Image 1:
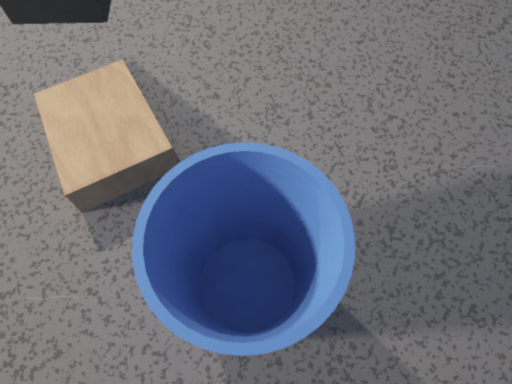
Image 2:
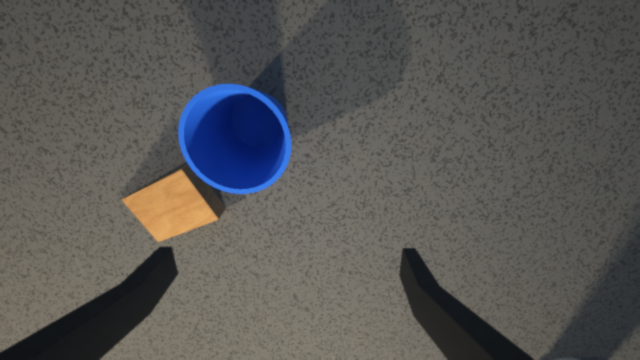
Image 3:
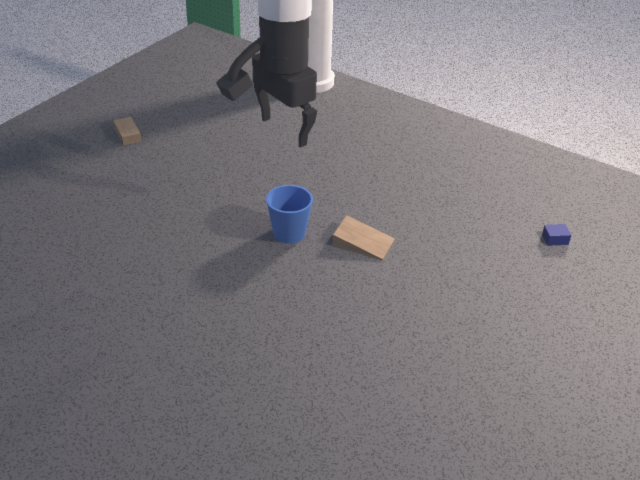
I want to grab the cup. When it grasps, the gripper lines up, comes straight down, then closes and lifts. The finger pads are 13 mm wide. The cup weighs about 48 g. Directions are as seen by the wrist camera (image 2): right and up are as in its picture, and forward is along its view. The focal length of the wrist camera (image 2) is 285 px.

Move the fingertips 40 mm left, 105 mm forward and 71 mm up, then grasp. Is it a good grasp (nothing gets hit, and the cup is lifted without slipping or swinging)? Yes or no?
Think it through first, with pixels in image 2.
Open fingertips: [193, 127] and [308, 127]
Their height above the table: 36 mm
Way in: clear.
The fingers overlap it by 34 mm from their tips.
Width at the pads: 67 mm
Once gripped, the pads press on it about 10° from head-on.
Weight: about 48 g
Center of mass: [249, 130], 3 mm horizontally from the middle of where it's gripped
The pads can hold that.
Answer: Yes

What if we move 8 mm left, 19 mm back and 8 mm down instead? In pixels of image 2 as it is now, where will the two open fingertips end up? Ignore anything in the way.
[120, 302] and [393, 304]

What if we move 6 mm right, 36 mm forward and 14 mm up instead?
[222, 214] and [392, 214]

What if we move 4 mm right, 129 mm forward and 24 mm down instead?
[258, 245] and [361, 246]

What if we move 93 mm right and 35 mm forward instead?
[393, 241] and [565, 242]
